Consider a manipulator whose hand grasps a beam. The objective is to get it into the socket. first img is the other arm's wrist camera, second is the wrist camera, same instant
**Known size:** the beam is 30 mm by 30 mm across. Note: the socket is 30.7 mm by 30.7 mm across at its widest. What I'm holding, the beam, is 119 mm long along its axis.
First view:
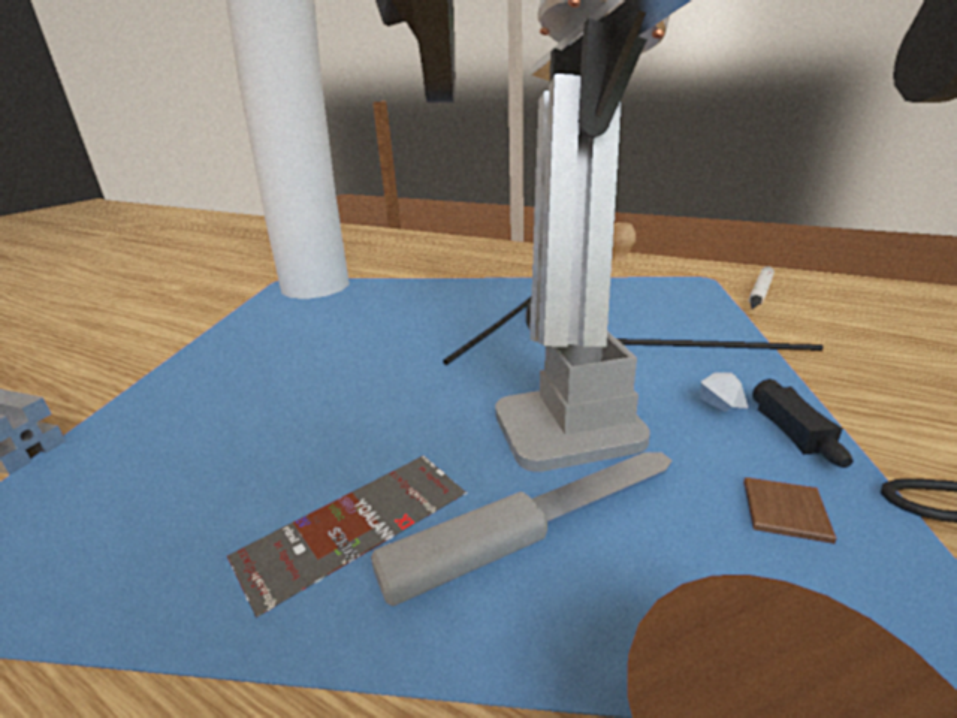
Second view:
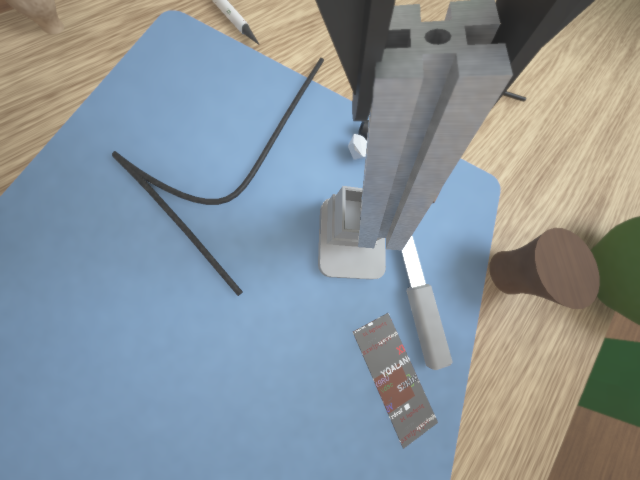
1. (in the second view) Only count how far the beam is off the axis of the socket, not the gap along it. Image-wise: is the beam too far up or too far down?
Too far down
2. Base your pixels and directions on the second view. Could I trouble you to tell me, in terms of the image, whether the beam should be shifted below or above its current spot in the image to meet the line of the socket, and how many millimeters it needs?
Above, 16.4 mm
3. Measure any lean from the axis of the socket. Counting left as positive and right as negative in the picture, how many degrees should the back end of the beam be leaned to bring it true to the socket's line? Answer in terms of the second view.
-19°
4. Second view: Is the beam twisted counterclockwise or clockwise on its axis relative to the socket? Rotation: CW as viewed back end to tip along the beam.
clockwise
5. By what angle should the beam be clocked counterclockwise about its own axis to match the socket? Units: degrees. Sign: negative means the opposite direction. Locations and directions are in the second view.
+6
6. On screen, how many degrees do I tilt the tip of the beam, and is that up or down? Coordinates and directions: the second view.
9°, up
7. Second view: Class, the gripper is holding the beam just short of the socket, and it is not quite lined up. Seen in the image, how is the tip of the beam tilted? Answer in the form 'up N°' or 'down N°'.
down 9°
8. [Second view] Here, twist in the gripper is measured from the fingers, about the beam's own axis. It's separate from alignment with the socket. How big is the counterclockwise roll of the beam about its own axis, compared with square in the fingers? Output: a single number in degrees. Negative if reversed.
-7
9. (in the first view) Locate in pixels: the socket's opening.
(589, 347)
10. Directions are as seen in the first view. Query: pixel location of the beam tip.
(566, 342)
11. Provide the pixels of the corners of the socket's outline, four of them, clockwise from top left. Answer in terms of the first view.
(551, 339), (603, 331), (629, 356), (572, 365)
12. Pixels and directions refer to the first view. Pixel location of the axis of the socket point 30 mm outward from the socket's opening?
(592, 293)
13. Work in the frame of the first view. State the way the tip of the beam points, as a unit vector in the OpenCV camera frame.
[-0.03, 0.99, 0.13]
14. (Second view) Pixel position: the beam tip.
(380, 229)
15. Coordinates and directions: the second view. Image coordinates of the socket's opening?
(365, 210)
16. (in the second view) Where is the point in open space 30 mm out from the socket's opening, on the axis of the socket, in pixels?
(383, 194)
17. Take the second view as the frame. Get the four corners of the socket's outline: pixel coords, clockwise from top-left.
(345, 189), (383, 194), (384, 231), (345, 228)
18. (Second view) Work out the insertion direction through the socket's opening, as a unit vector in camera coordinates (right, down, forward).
[-0.22, 0.22, 0.95]
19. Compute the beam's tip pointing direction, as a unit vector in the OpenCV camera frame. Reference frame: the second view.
[0.11, 0.37, 0.92]
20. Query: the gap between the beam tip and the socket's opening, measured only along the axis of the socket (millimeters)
8.9
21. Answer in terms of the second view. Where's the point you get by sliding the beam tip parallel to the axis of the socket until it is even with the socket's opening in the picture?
(375, 232)
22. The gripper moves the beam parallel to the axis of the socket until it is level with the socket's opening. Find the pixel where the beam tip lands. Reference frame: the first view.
(565, 358)
